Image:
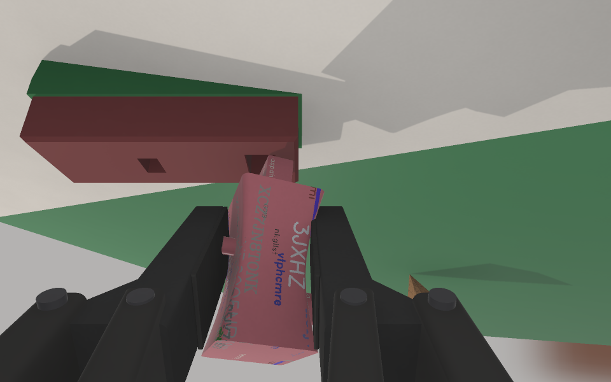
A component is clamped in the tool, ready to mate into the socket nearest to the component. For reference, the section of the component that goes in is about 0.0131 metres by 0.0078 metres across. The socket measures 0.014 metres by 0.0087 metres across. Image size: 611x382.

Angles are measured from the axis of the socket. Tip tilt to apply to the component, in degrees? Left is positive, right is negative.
+4°
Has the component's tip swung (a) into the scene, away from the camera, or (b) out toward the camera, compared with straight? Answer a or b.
a
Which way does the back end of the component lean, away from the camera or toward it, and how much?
Toward the camera, 5 degrees.
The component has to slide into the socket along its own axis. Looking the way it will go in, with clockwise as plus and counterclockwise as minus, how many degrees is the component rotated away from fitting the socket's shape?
+18°
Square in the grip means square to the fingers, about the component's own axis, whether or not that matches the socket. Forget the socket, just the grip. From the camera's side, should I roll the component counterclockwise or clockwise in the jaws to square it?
counterclockwise
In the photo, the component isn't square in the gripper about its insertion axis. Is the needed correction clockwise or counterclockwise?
Counterclockwise
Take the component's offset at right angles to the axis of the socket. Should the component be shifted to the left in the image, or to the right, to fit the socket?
It should be shifted to the left.
